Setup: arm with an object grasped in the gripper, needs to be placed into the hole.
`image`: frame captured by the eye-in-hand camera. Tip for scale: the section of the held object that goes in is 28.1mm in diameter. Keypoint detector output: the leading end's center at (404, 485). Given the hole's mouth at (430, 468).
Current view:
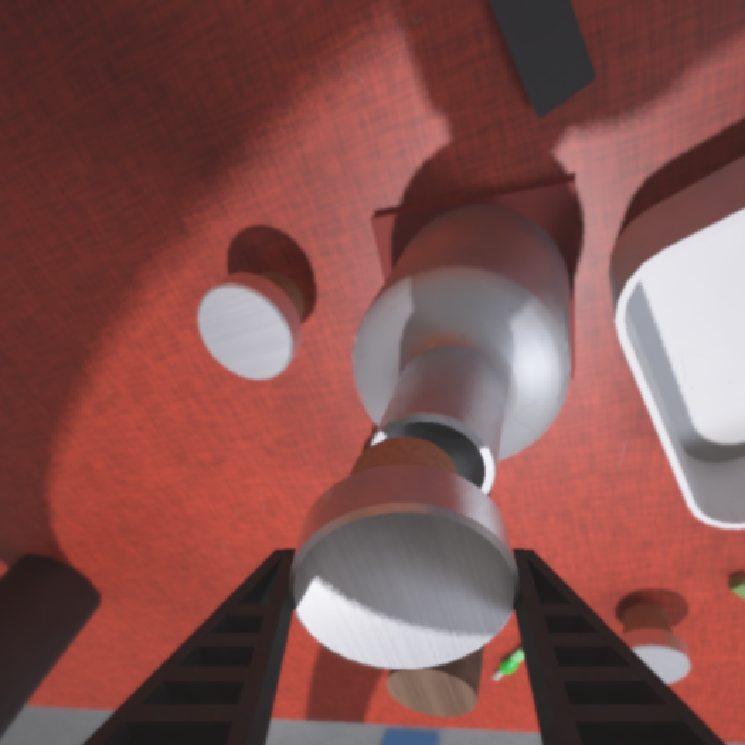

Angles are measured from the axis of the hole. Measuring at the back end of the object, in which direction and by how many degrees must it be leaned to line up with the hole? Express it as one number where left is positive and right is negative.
+10°
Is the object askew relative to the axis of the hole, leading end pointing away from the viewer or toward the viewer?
away
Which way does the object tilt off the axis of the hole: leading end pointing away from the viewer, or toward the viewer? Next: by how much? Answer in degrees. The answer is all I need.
9° away
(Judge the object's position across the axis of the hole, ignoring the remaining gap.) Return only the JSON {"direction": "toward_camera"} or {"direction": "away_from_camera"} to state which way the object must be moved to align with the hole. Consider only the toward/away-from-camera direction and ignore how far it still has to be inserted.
{"direction": "away_from_camera"}
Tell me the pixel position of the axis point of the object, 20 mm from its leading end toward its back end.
(404, 542)
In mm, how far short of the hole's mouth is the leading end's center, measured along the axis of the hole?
18.5 mm
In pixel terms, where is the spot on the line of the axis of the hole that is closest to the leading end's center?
(416, 517)
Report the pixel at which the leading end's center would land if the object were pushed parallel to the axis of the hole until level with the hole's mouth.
(420, 437)
